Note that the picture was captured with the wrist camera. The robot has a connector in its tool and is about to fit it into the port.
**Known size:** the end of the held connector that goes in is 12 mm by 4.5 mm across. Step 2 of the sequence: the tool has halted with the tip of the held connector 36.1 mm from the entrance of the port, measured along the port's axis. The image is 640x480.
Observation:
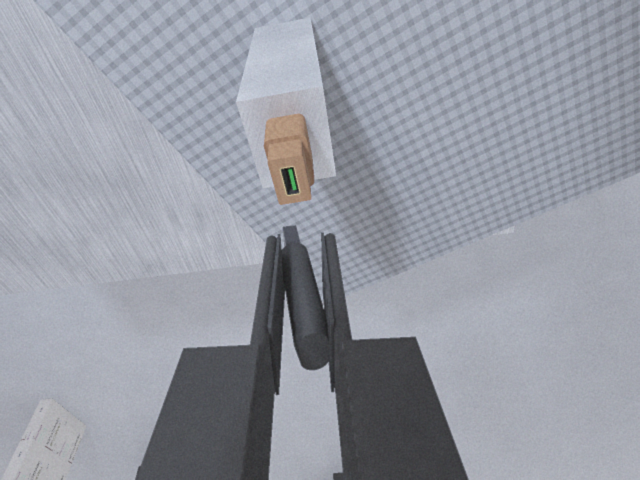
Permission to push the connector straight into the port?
Not yet. Swing the connector's back end 6° left and 11° away from the camera, pivoting on its tip. Twist it 8° counterclockwise, as seen from its back end. Then push it straight in.
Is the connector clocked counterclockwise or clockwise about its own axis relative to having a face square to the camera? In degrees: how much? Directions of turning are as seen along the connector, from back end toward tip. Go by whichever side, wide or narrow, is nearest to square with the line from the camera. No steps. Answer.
clockwise, 6°
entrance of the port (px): (290, 181)
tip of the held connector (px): (290, 241)
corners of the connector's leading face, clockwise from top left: (282, 226), (296, 224), (298, 255), (285, 257)
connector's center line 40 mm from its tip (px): (308, 325)
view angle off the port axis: 33°
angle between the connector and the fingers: 8°
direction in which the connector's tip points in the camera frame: [-0.17, -0.50, 0.85]
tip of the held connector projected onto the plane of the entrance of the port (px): (290, 181)
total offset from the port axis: 0.1 mm
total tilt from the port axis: 13°
